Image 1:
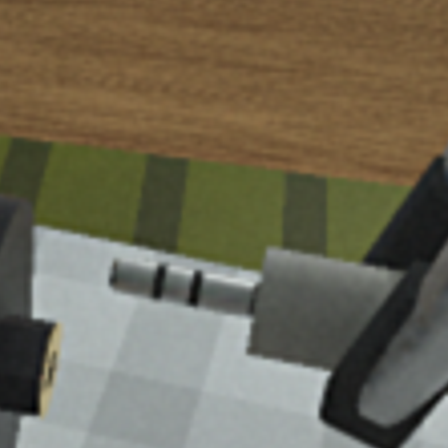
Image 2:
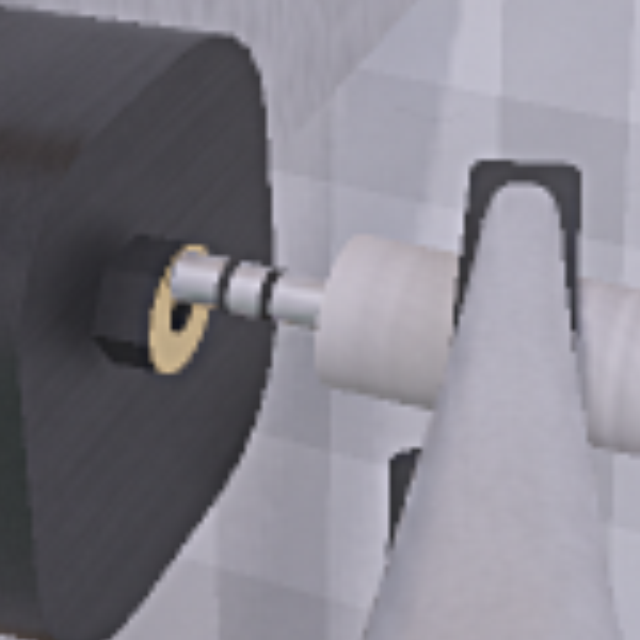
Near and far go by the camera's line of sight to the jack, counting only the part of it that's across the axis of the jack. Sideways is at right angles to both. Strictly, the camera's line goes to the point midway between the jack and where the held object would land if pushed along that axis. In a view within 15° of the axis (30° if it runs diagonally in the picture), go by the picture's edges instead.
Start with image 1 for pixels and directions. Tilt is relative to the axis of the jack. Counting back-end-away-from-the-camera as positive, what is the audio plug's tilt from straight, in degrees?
-2 degrees

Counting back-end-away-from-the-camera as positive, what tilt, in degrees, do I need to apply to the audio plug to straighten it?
2 degrees

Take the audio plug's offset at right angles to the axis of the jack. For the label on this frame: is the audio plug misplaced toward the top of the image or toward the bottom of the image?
Top

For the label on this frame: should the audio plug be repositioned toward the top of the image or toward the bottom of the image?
Bottom

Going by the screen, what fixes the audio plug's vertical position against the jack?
Bring it lower

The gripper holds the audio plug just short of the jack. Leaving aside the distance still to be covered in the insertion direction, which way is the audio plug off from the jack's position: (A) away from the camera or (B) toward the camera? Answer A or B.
A

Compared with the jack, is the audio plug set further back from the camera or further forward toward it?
Further back

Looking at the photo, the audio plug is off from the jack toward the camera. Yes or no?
No
